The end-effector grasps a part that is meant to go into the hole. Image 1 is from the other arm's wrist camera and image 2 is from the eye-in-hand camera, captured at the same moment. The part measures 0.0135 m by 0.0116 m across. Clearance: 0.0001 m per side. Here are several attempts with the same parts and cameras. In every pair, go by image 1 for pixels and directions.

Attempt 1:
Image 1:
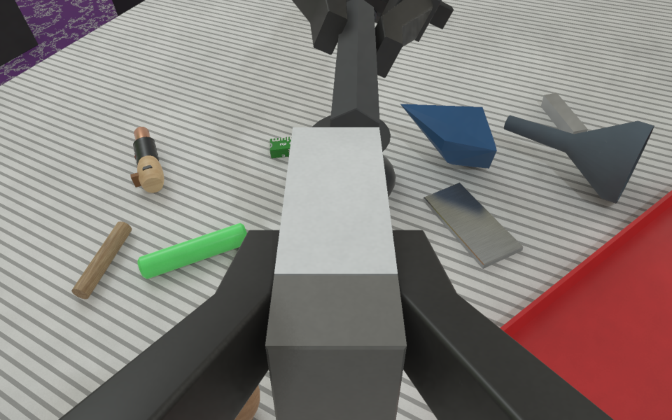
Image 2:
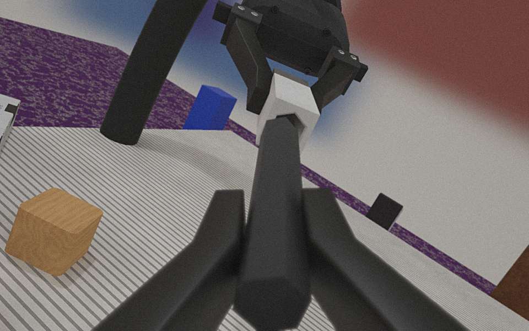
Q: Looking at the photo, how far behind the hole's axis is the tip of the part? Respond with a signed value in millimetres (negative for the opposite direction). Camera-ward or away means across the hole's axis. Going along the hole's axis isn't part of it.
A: -1
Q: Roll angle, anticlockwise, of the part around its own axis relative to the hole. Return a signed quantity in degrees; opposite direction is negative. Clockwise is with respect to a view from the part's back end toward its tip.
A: 4
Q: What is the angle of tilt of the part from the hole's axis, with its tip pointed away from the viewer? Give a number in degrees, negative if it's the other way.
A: -1
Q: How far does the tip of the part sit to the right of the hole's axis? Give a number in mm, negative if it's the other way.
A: 4
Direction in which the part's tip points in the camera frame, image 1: [-0.04, 0.63, -0.78]

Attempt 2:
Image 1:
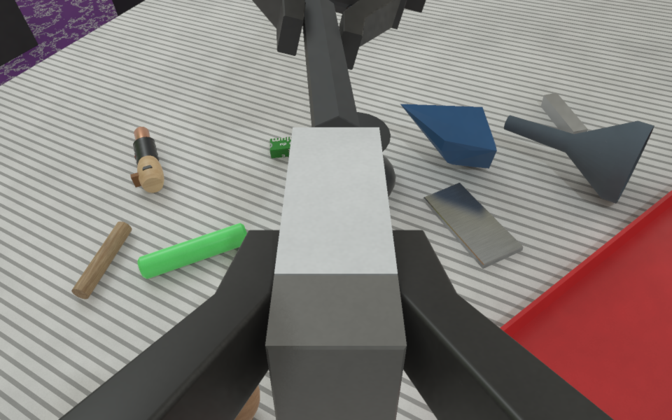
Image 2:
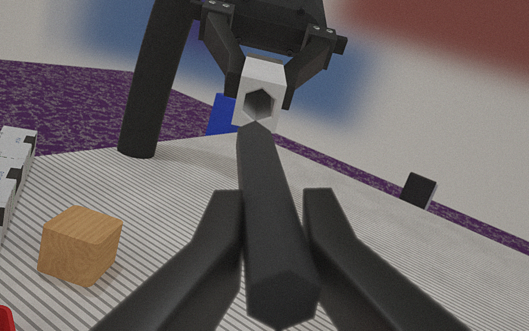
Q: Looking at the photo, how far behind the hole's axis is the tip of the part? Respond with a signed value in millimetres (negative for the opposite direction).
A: 6
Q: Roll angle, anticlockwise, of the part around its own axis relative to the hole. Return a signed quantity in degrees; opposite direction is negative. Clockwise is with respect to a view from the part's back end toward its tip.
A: 5
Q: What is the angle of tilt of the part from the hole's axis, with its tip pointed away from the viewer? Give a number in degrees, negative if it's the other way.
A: 3
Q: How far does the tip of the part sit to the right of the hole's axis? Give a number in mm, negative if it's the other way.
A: 0
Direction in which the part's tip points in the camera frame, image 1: [0.08, 0.68, -0.73]

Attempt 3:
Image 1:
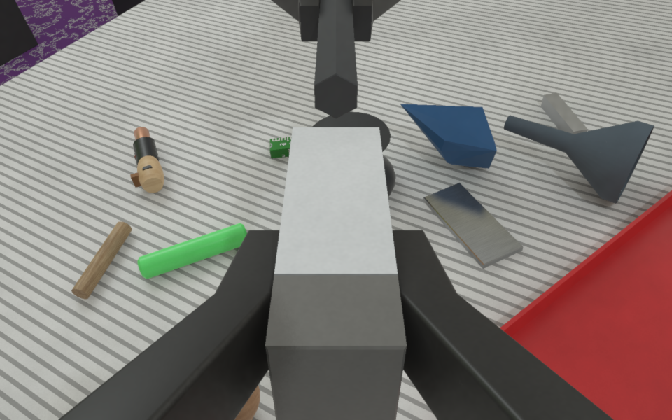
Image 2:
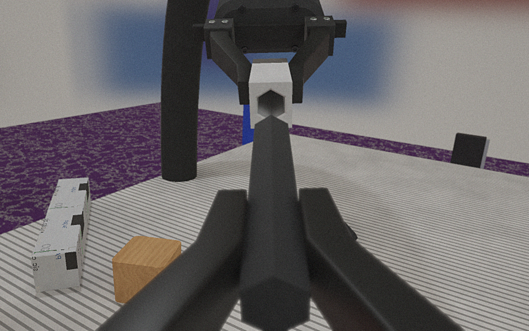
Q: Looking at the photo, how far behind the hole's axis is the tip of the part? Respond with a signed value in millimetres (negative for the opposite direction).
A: 0
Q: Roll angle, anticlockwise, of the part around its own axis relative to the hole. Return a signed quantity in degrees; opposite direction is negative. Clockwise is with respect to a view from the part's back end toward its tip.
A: 0
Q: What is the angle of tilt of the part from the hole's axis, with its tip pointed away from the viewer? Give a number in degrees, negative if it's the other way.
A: 0
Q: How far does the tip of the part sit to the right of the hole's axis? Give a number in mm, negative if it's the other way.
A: 0
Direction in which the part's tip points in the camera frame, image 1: [0.00, 0.64, -0.77]

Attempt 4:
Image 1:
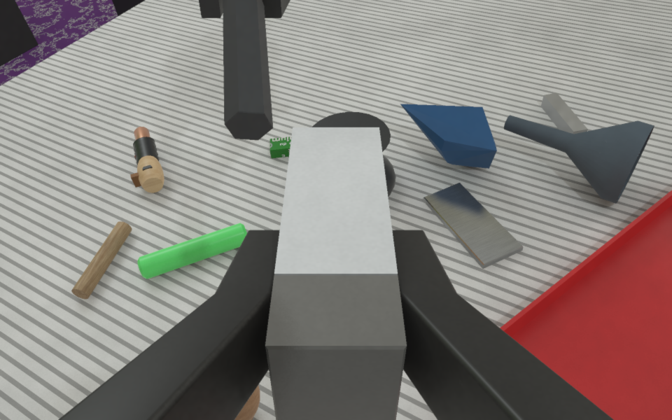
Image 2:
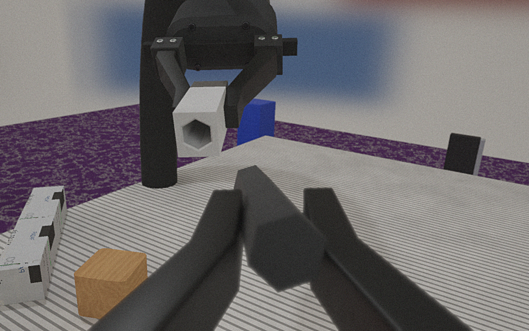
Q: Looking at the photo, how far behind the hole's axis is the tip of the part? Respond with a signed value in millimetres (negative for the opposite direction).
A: 12
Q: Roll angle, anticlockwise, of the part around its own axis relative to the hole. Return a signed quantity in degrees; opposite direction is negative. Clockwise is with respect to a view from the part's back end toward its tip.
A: -16
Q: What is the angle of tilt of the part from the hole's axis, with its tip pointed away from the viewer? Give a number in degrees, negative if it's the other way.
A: 18
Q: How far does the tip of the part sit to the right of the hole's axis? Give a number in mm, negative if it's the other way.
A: -22
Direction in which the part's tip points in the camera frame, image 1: [0.12, 0.85, -0.51]

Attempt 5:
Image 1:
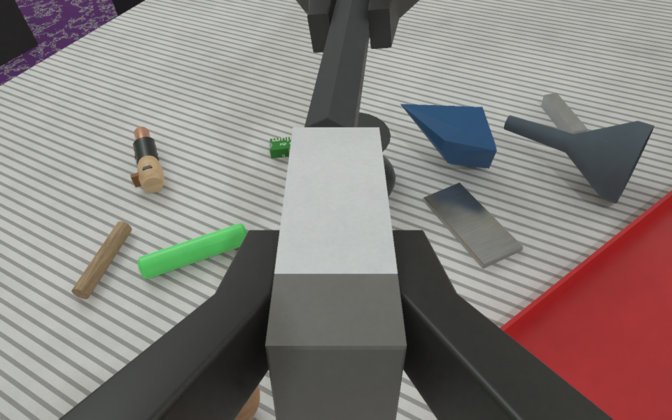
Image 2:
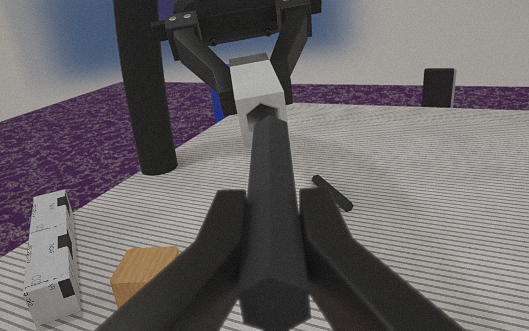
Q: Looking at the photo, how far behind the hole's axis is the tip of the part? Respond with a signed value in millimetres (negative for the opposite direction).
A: 0
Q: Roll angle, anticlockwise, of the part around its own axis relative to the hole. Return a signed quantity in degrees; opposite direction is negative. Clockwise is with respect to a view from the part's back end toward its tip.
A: -2
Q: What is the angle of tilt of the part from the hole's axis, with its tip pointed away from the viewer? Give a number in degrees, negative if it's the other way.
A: 6
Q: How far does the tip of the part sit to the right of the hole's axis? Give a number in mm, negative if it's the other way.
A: -2
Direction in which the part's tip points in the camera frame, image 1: [-0.11, 0.71, -0.69]

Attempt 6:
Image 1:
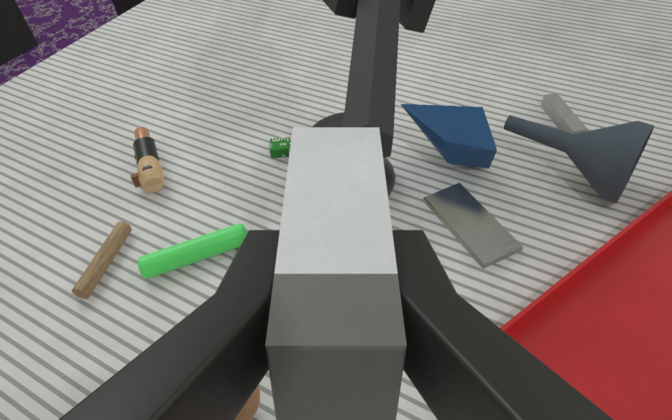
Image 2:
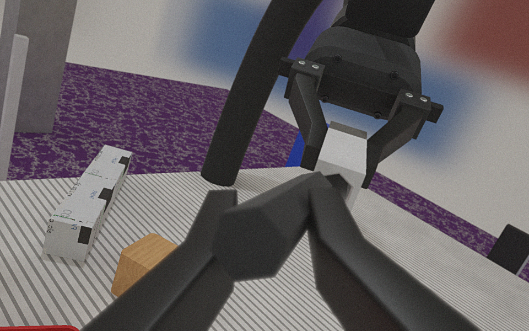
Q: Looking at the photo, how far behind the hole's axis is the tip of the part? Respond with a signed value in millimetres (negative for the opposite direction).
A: -1
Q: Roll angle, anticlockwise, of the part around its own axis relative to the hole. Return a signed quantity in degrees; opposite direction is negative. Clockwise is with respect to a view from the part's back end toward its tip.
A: 1
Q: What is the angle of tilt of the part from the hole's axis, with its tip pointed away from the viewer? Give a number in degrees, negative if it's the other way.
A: 17
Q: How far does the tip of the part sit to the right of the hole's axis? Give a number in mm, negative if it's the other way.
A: 7
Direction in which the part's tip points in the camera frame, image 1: [-0.10, 0.83, -0.55]
